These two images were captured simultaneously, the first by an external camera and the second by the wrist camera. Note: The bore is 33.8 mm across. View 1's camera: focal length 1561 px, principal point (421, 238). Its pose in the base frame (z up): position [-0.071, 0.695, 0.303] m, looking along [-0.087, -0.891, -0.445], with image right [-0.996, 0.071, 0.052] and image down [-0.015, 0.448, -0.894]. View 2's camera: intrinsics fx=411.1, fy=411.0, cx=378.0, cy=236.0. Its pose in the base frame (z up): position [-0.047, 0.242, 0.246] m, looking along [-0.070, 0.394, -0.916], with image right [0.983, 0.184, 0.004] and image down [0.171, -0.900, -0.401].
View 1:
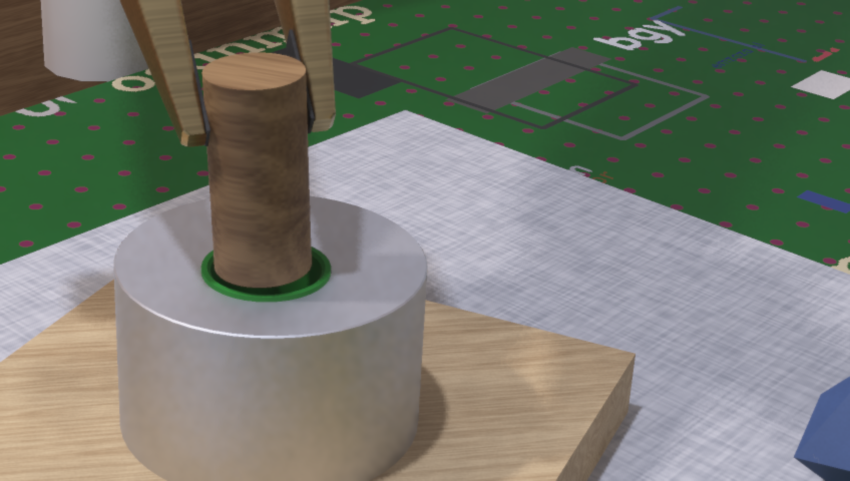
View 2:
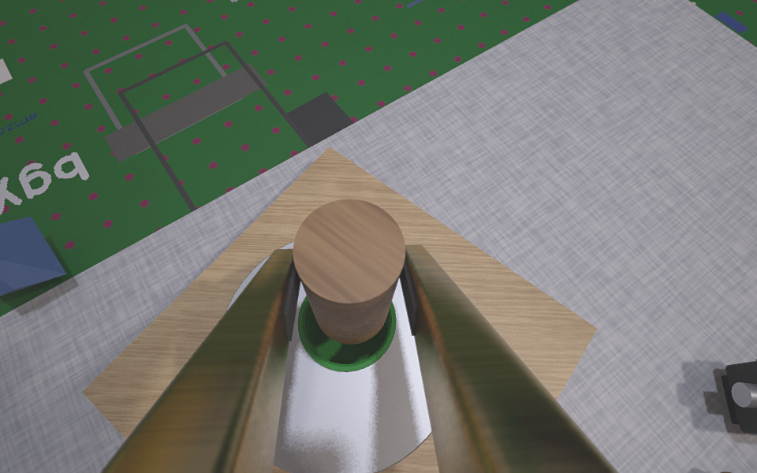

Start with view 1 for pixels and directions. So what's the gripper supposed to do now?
Tilt the gripped peg's back end 3° right, pivoting on its lower end. Shift the gripped peg 5 mm away from the camera. Then guide it straight in.
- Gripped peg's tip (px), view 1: (263, 264)
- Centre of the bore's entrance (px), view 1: (266, 266)
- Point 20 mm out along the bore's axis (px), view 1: (266, 206)
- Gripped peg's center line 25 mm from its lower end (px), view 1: (259, 188)
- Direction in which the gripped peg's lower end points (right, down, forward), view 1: [-0.01, 0.89, 0.46]
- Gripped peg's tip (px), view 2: (351, 306)
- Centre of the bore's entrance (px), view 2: (347, 319)
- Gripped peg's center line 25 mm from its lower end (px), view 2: (350, 288)
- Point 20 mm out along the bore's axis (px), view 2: (343, 307)
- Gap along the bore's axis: 3 mm
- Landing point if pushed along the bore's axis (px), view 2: (351, 308)
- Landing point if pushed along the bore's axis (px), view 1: (263, 273)
